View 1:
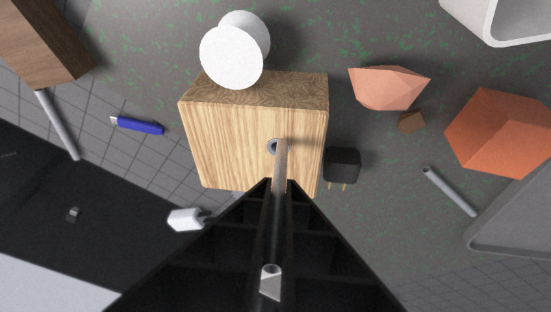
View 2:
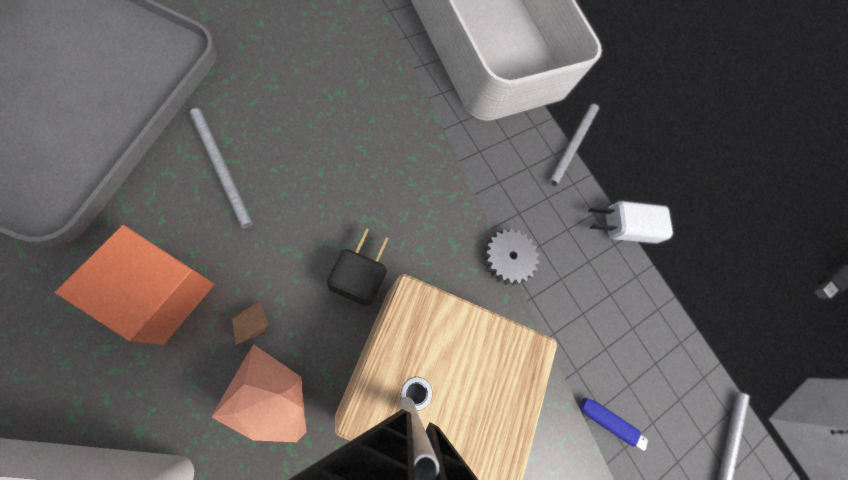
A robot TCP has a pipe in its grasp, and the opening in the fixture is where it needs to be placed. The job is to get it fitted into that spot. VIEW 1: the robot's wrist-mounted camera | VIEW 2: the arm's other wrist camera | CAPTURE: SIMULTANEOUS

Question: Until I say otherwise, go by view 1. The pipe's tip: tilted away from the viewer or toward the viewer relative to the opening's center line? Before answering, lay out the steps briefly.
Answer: If it were straight, the pipe would be seen about 41° from end-on
It's seen about 33° from end-on
Its rear end leans 41 - 33 = 8° toward the viewer, so its tip points away from the viewer
=> Away

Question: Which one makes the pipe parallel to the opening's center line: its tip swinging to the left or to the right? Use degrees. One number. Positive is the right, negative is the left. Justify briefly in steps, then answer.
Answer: Tip at x=282, y=142
50 mm back along its center line: x=277, y=203
If it were straight, that would be at x=270, y=211
The difference has a component of 5.4 px to the right
At about 2.16 px/mm, that's 5.4 / 2.16 = 2.5 mm
Its rear end leans asin(2.5 / 50) = 3° that way, so its tip points to the left
=> 3

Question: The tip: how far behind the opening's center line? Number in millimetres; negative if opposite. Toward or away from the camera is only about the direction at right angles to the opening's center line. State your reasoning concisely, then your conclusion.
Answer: Tip at x=282, y=142, opening at x=277, y=148
Gap along the axis ≈ 1.5 mm
Pushed straight in, it lands at x=282, y=141
Its miss has a component of 7.9 px toward the viewer
Scale that way ≈ 1.21 px/mm
Offset = 7.9 / 1.21 = 6.5 mm
=> -6.5
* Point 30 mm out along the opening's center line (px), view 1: x=270, y=184
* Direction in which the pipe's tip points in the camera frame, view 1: [0.07, -0.59, 0.80]
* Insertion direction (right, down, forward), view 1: [0.14, -0.68, 0.72]
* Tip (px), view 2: x=406, y=405
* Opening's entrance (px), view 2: x=417, y=393
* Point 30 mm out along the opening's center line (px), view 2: x=431, y=399
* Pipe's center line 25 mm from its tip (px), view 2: x=410, y=417
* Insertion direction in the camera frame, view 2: [-0.21, 0.29, 0.94]
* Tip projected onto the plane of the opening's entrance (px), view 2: x=405, y=404
